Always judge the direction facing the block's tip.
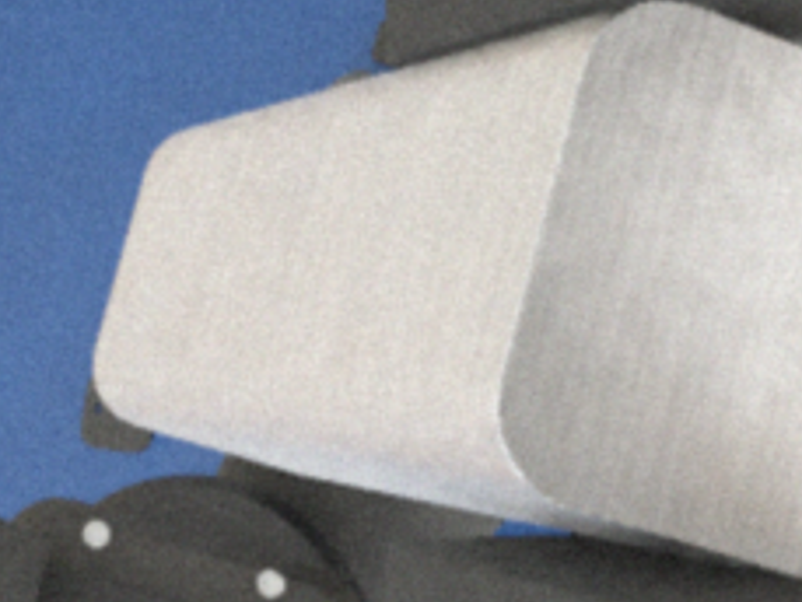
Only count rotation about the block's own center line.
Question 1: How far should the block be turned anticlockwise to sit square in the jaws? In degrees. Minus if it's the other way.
-16.6
